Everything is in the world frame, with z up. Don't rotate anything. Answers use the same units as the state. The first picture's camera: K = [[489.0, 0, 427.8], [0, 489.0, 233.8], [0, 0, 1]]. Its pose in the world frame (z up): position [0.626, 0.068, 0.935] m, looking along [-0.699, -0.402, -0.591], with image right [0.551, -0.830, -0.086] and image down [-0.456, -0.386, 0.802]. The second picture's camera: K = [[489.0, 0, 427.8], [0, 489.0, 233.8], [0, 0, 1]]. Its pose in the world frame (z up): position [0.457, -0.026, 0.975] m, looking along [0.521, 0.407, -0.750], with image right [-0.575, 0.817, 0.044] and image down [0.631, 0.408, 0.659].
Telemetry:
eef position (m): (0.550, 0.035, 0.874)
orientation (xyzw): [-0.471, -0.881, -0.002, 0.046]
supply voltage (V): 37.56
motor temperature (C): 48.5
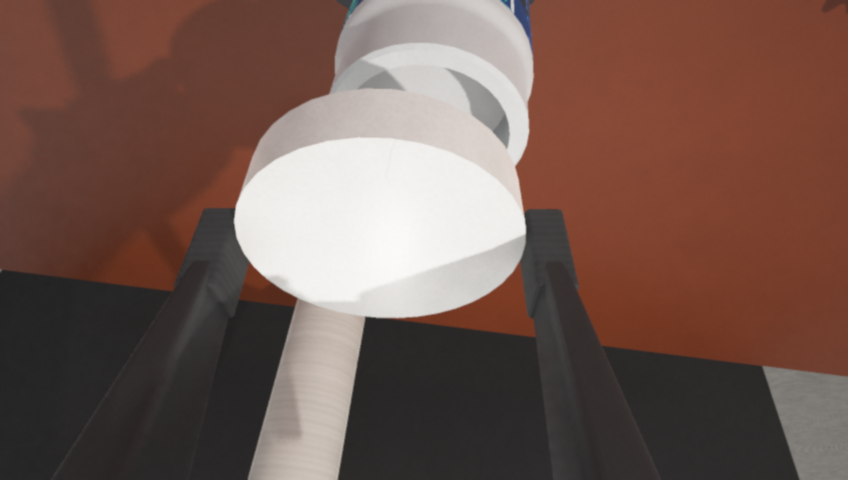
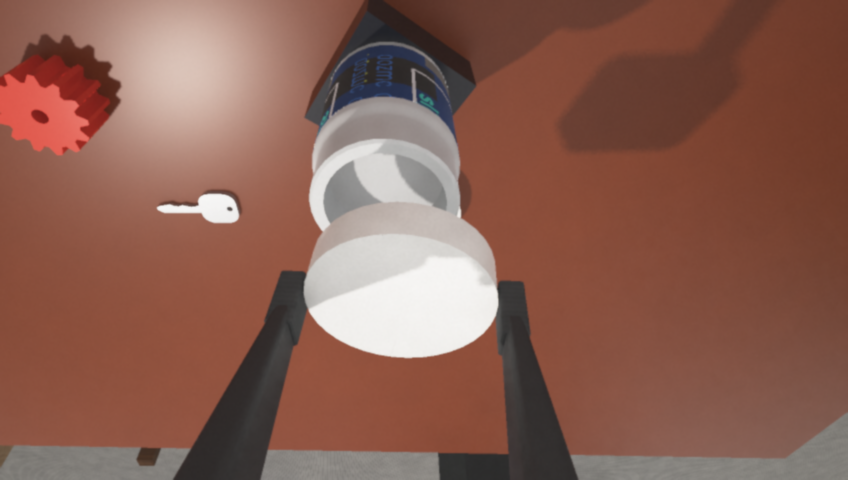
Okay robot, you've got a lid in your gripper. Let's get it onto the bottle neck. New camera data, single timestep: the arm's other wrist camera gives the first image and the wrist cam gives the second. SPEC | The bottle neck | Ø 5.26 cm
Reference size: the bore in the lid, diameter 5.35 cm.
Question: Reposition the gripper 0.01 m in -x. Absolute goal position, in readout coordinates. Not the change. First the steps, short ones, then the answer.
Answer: Now at (0.550, 0.035, 0.874)
Move by (-0.010, 0.000, 0.000)
x: 0.550 - 0.010 = 0.540
y: 0.035 + 0.000 = 0.035
z: 0.874 + 0.000 = 0.874
=> (0.540, 0.035, 0.874)
